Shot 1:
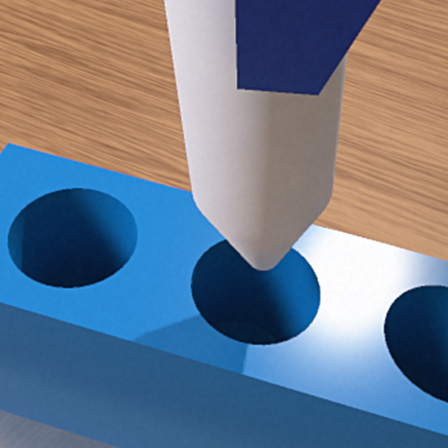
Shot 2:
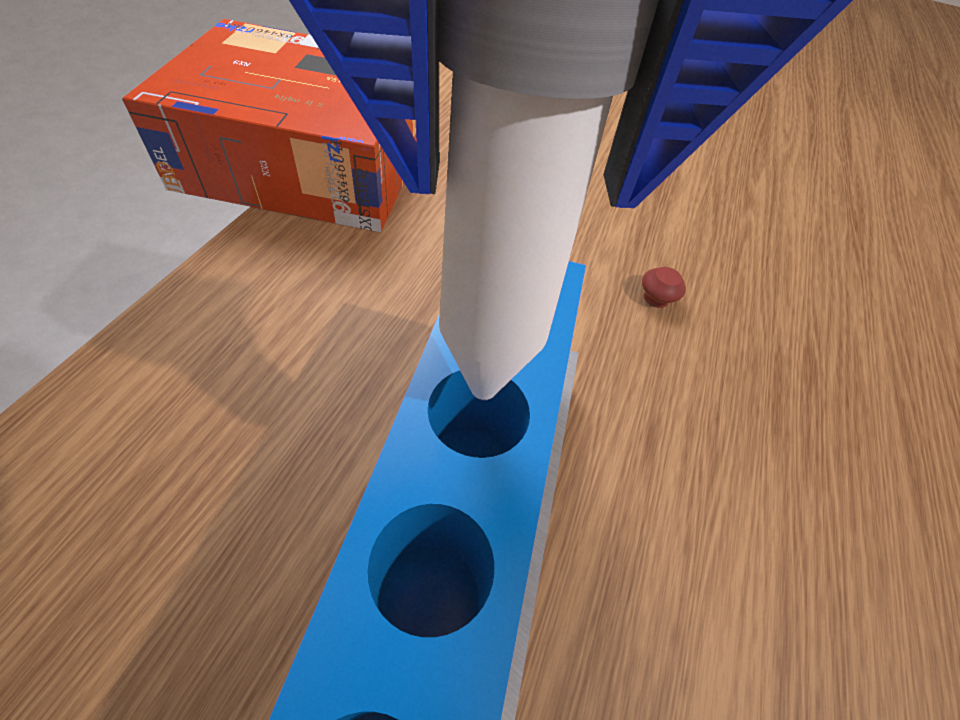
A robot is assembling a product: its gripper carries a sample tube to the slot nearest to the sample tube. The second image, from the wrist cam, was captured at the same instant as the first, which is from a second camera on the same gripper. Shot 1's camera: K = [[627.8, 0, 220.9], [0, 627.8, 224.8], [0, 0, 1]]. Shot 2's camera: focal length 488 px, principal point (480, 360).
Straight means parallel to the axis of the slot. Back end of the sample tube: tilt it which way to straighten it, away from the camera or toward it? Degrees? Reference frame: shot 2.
Toward the camera, 9°
